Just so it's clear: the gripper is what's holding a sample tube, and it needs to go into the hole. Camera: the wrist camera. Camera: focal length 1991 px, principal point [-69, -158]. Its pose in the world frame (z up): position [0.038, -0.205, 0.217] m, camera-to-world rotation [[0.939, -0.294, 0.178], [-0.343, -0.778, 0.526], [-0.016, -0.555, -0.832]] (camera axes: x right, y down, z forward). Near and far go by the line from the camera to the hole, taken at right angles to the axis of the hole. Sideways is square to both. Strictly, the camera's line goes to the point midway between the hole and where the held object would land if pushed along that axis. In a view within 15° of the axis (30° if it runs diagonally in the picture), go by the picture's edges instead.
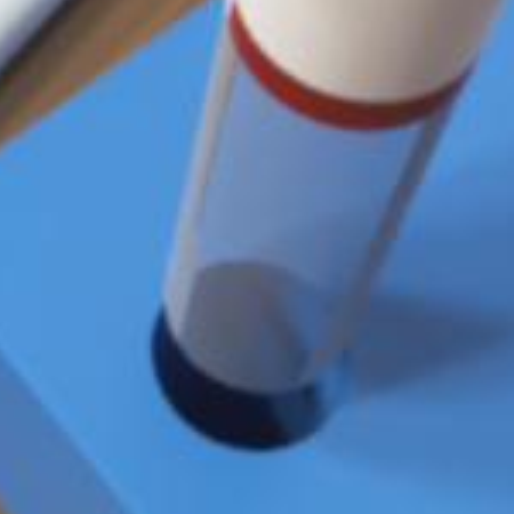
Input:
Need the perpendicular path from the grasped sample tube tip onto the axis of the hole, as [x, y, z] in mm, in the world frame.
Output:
[0.2, -0.8, 0.0]
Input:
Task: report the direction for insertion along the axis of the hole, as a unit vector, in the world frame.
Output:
[0.00, 0.00, -1.00]
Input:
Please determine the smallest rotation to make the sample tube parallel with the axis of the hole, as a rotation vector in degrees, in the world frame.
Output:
[0, 0, 0]
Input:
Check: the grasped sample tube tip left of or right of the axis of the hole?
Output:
Left
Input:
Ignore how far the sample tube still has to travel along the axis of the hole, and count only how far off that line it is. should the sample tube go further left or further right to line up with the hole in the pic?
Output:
further right
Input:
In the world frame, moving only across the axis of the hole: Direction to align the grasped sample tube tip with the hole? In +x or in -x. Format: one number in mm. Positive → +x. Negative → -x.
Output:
0
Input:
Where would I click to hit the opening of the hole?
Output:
[249, 353]
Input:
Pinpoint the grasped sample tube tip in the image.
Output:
[257, 304]
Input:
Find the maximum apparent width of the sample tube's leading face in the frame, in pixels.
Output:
174 px
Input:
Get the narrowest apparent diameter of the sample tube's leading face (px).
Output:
157 px
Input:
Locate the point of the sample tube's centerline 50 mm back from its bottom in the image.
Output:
[354, 14]
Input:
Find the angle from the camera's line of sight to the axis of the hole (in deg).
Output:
21 degrees
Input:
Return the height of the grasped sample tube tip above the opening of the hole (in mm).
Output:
10 mm
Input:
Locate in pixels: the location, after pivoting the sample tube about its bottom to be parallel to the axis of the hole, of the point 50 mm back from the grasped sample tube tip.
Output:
[354, 14]
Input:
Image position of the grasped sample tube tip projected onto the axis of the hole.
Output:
[263, 311]
